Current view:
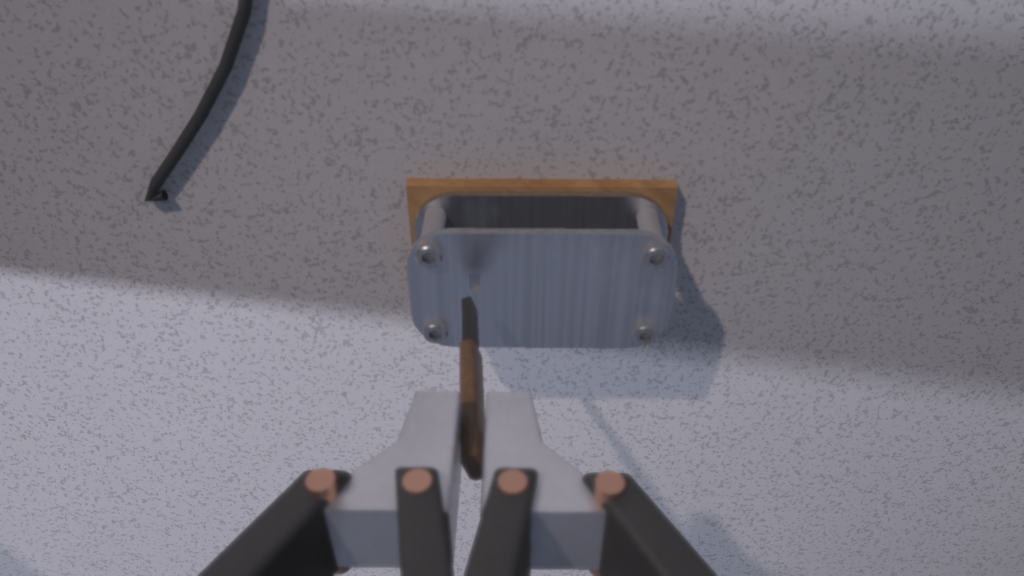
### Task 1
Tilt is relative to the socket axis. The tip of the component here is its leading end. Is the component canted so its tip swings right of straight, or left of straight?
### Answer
Left

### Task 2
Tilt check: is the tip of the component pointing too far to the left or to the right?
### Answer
left

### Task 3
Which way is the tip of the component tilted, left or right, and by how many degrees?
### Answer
Left, 4 degrees

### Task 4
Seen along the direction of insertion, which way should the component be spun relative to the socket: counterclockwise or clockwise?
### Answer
It should be spun clockwise.

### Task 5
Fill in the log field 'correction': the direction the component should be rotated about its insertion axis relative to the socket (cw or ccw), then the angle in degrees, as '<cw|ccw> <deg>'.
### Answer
cw 18

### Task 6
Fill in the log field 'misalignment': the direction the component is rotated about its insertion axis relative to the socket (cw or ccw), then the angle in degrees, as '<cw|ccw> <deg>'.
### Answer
ccw 18

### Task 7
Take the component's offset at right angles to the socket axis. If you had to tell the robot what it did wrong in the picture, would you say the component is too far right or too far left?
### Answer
I'd say it's too far left.

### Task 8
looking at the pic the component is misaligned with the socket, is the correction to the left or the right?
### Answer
to the right

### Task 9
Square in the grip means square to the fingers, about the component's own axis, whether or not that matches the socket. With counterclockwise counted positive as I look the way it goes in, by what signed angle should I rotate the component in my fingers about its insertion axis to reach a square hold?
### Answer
-18°

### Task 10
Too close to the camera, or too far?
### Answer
Too far.

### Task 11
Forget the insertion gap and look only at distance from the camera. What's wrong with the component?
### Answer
Too far from the camera.
